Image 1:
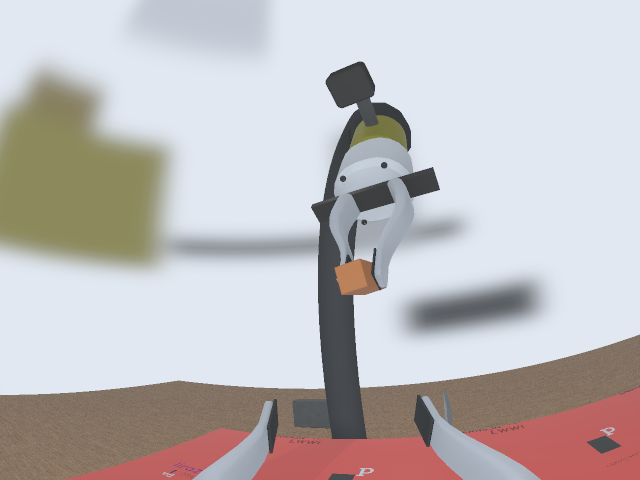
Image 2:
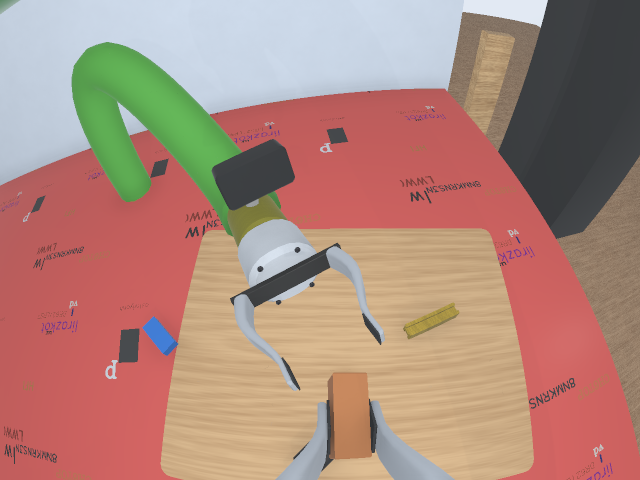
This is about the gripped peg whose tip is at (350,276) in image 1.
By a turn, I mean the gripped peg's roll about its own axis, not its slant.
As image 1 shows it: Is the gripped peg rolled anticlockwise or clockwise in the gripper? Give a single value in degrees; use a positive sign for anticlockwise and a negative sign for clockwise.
7
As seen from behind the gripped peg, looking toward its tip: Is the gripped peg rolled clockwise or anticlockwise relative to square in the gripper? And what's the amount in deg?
7° clockwise
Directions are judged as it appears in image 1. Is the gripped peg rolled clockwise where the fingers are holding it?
No
